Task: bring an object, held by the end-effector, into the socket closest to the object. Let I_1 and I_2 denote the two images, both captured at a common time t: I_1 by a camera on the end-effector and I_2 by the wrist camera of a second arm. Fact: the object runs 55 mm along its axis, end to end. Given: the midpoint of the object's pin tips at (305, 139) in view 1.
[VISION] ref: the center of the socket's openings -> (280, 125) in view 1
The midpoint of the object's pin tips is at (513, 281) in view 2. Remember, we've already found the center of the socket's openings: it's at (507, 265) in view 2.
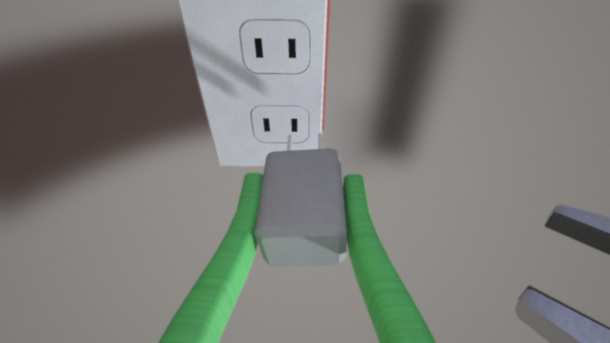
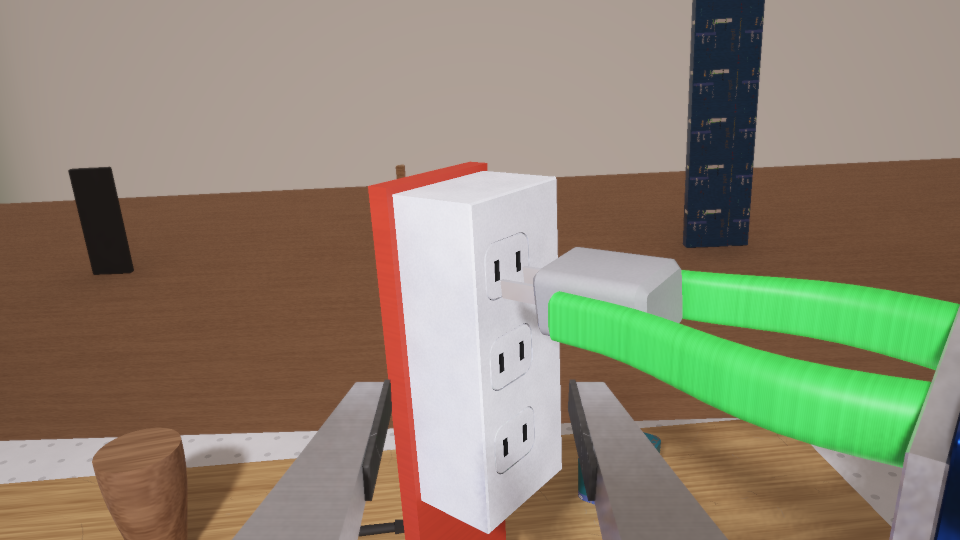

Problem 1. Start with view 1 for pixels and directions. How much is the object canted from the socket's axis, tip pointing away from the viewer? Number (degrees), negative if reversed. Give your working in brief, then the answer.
If it were straight, the object would be seen about 38° from end-on
It's seen about 40° from end-on
Its back end leans 40 - 38 = 2° away from the viewer, so its tip points toward the viewer
Answer: -2
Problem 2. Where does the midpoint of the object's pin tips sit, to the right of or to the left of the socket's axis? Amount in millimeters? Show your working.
Tip at (305, 139), socket at (280, 125)
Gap along the axis ≈ 10.8 mm
Pushed straight in, it lands at (305, 124)
Its miss has a component of 25.1 px to the right
Scale that way ≈ 2.19 px/mm
Offset = 25.1 / 2.19 = 11.5 mm
Answer: right, 11.5 mm
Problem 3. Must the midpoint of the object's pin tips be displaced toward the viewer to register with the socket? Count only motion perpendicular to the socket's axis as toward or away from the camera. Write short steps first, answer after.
View 1: tip at (305, 139), socket at (280, 125)
View 2: tip at (513, 281), socket at (507, 265)
Let g be the gap along the axis, d the offset away from view 1's camera, and s the offset to the right in view 1
s ≈ 11.5 mm
In view 1 it looks 4.5 mm out along the axis: 0.59 g + 0.8 d - 0.05 s = 4.5
In view 2 it looks 2.7 mm out along the axis: 0.81 g - 0.17 d - 0.56 s = 2.7
Solving: g = 10.9 mm, d = -1.7 mm
Answer: no
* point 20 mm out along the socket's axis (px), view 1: (276, 153)
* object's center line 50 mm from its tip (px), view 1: (302, 239)
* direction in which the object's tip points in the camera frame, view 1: [0.02, -0.71, 0.71]
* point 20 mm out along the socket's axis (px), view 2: (554, 274)
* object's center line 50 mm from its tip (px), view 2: (650, 305)
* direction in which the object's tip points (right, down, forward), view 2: [-0.77, -0.13, 0.62]
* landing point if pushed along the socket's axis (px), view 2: (488, 276)
